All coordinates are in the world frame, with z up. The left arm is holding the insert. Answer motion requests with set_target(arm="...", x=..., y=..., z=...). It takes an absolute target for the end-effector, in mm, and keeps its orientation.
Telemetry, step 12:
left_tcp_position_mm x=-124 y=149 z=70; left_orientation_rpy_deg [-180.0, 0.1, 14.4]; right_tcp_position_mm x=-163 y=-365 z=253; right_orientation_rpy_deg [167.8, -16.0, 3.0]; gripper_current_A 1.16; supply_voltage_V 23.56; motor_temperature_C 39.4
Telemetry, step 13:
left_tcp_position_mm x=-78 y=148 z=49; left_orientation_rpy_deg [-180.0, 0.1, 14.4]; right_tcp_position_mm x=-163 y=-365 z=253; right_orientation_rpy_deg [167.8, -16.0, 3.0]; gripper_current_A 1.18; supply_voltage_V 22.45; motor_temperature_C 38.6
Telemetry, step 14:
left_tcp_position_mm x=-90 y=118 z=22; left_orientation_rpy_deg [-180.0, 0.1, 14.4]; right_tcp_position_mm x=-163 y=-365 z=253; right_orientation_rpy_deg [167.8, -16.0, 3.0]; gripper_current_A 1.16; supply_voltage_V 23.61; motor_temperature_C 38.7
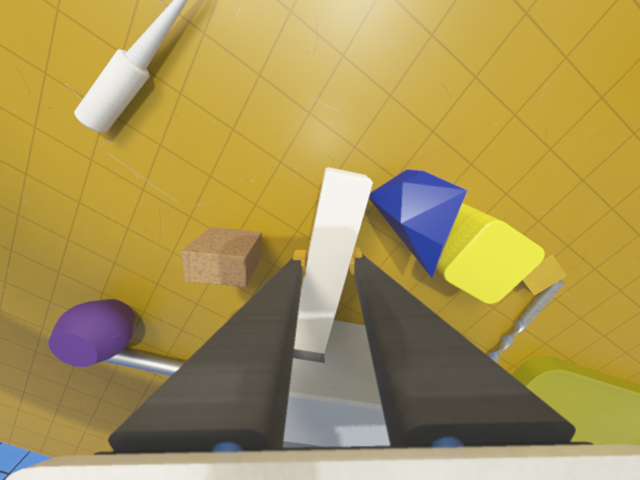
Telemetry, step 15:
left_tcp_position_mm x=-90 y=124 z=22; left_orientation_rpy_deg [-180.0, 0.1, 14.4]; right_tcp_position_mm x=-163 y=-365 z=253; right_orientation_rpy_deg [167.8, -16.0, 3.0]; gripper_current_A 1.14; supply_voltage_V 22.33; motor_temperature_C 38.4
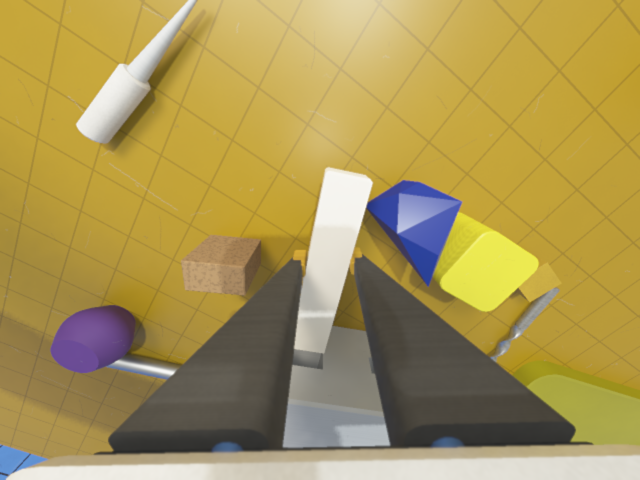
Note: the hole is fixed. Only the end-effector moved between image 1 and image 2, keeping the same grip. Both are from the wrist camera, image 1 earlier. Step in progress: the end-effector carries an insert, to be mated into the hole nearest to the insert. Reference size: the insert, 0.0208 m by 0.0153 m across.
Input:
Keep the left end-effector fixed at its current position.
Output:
set_target(arm="left", x=-90, y=124, z=22)

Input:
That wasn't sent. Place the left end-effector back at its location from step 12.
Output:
set_target(arm="left", x=-124, y=149, z=70)
